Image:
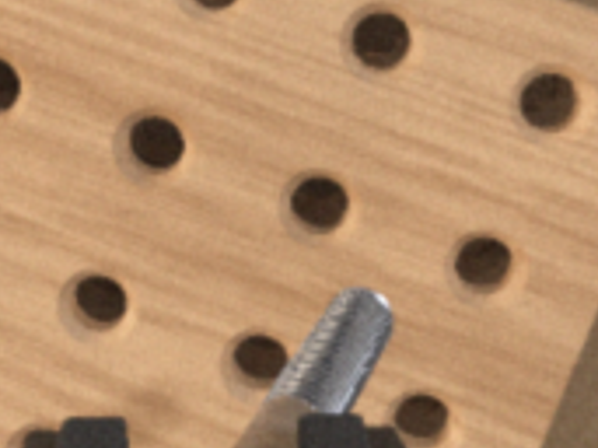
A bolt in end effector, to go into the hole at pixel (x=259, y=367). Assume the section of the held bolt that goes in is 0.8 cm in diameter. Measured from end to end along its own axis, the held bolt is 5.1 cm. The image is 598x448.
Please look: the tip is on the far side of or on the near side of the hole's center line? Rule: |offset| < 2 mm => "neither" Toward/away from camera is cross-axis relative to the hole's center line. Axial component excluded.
Near side
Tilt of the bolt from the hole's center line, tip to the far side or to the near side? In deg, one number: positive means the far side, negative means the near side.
-6.2
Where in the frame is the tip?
(361, 317)
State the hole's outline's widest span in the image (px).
59
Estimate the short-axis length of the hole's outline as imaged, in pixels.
56
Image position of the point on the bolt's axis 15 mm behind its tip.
(326, 377)
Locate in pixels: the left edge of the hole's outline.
(230, 366)
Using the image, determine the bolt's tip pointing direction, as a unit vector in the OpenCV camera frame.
[0.35, -0.22, 0.91]
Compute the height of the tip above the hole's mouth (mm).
39.2
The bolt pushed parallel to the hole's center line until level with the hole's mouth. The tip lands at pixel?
(351, 227)
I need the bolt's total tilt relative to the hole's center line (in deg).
17.4
